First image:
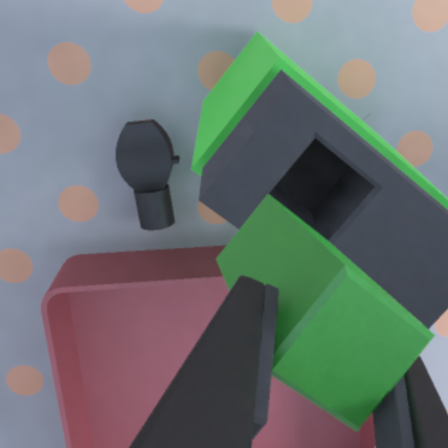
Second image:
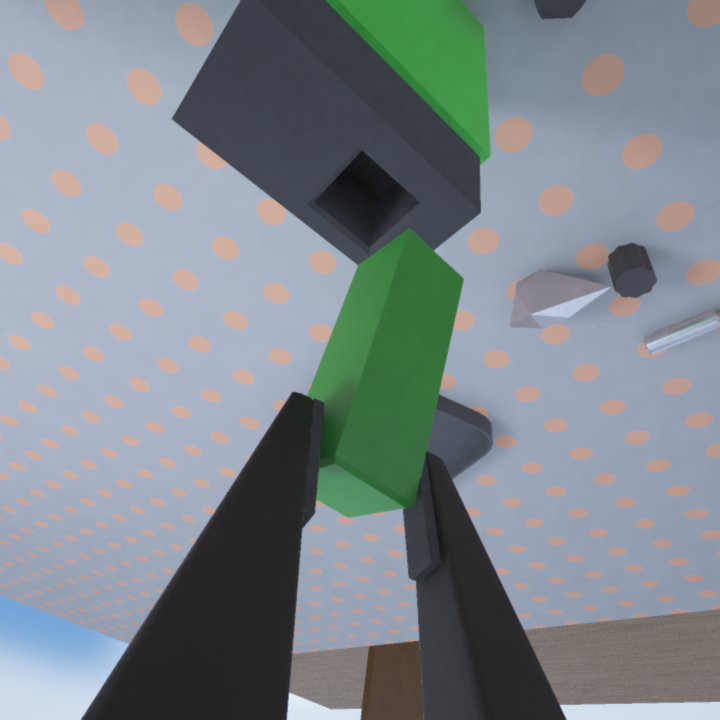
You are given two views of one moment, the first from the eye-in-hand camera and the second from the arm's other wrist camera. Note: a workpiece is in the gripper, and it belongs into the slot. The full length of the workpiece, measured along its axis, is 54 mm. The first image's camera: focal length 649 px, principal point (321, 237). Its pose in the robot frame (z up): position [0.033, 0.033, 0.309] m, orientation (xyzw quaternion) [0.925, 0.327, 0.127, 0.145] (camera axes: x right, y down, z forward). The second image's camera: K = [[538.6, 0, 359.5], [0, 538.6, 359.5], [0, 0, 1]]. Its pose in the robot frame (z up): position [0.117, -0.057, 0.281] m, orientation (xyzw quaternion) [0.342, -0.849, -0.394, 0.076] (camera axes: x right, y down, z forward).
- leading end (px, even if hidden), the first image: (272, 249)
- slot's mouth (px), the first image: (320, 194)
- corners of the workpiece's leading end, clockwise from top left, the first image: (267, 198), (322, 241), (277, 297), (221, 256)
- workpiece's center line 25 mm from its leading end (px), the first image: (301, 286)
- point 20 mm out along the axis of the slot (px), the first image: (333, 221)
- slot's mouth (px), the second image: (365, 204)
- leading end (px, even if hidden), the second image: (410, 269)
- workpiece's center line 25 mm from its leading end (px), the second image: (383, 357)
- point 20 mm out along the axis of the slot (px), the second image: (354, 249)
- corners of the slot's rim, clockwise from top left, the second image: (361, 152), (419, 204), (369, 250), (312, 204)
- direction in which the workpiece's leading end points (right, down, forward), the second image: [0.26, -0.78, 0.57]
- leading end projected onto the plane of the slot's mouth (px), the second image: (419, 200)
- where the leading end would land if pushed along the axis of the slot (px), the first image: (264, 206)
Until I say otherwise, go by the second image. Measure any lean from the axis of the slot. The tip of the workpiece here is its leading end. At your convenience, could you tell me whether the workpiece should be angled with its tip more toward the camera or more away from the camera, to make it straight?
Away
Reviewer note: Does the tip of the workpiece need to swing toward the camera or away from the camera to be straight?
The tip needs to swing 7.5° away from the camera.
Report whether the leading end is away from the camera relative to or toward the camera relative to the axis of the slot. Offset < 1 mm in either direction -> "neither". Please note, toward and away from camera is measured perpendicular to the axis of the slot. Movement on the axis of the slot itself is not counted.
toward
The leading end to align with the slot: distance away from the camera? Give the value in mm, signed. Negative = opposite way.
+4.1
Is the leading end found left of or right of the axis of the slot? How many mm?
13.5 mm right
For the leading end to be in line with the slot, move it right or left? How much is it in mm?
13.5 mm left
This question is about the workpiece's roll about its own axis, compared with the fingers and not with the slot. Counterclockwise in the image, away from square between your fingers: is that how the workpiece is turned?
No
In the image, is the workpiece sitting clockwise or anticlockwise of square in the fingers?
clockwise
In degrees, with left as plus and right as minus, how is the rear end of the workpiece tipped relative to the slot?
+6.2°
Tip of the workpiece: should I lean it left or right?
Left.
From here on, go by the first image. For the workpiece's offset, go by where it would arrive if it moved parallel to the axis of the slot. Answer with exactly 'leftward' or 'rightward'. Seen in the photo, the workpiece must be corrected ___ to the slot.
rightward
